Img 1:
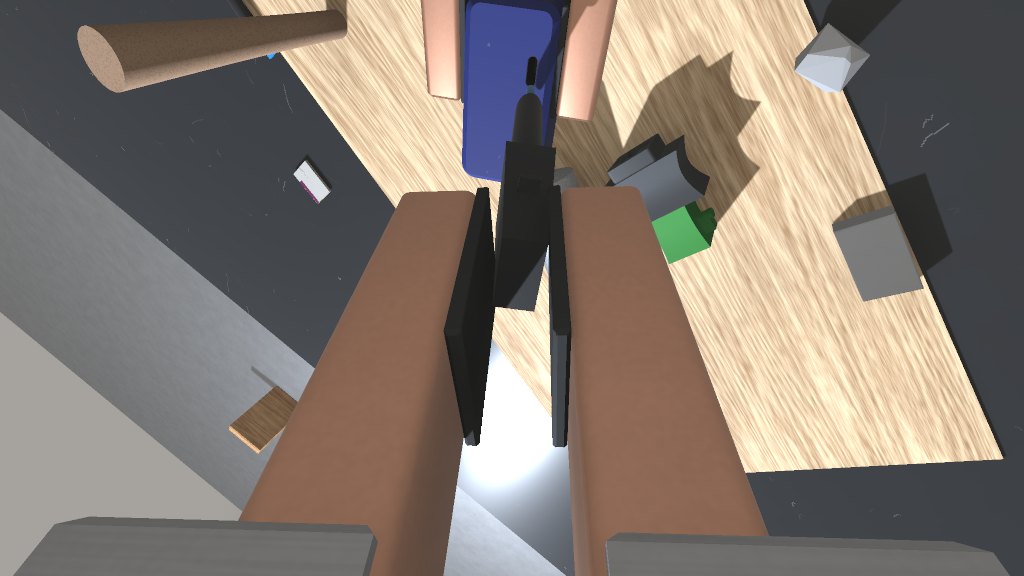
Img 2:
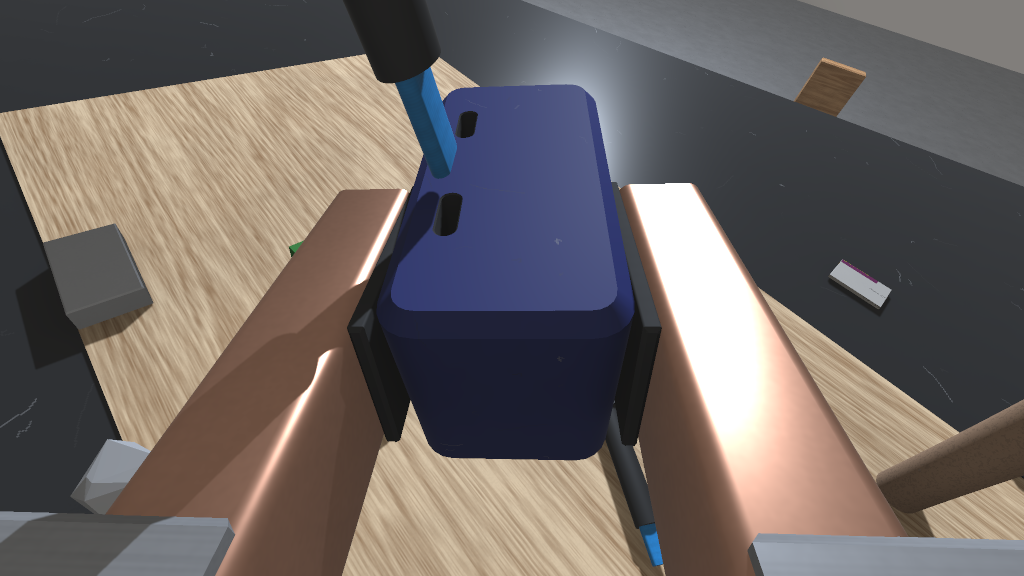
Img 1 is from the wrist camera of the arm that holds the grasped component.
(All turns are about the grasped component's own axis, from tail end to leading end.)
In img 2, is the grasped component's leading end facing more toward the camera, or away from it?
Away
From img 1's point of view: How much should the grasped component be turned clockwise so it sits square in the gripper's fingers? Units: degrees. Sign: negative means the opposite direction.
-10
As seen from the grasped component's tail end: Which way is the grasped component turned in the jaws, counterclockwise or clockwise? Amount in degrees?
Clockwise, 10°
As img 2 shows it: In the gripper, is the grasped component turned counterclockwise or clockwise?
Clockwise
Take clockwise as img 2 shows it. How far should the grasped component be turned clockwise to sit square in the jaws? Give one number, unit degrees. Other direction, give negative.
-10
